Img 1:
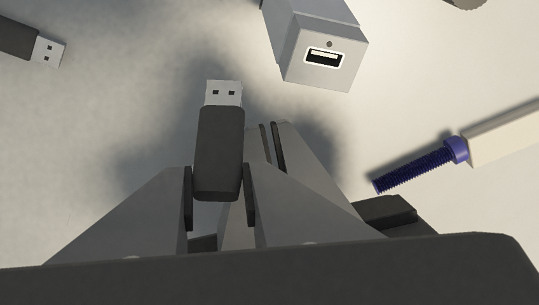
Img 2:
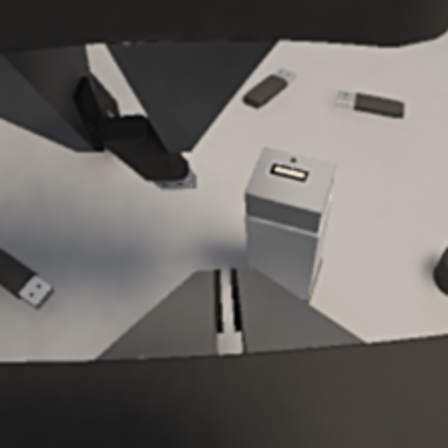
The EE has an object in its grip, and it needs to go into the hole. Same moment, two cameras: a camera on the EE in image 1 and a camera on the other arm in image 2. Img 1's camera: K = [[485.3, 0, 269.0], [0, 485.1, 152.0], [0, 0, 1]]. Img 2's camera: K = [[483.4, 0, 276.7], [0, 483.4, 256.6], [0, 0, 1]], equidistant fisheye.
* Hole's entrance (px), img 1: (324, 57)
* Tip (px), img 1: (224, 84)
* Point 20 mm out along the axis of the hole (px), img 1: (337, 87)
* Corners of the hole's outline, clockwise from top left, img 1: (309, 47), (343, 54), (338, 67), (304, 60)
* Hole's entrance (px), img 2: (289, 172)
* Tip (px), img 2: (179, 182)
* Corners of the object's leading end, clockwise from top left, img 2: (162, 176), (197, 175), (196, 189), (160, 190)
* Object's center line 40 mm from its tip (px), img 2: (127, 133)
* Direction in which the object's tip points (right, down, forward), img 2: [0.12, 0.16, 0.98]
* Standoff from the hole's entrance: 2.4 mm
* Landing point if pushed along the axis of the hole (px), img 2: (180, 187)
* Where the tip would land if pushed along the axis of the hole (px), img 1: (224, 80)
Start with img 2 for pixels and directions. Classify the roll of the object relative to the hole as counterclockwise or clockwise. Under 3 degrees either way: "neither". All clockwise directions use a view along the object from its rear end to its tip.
Counterclockwise
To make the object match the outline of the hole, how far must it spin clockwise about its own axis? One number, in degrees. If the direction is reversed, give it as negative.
14
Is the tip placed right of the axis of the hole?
No
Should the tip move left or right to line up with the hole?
Right
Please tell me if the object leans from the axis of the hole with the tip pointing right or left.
Right
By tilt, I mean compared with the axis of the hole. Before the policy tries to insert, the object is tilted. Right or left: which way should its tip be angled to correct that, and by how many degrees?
Left, 10 degrees
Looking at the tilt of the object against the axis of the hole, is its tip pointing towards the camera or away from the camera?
Away
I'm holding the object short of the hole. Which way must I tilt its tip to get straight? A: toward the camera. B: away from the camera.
A
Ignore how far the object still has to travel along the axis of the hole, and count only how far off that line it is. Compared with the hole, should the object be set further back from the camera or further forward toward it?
Further back
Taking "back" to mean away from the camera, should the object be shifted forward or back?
back
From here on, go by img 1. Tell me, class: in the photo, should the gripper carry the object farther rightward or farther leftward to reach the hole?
It should carry it farther rightward.
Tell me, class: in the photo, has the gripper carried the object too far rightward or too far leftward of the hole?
It has carried it too far leftward.
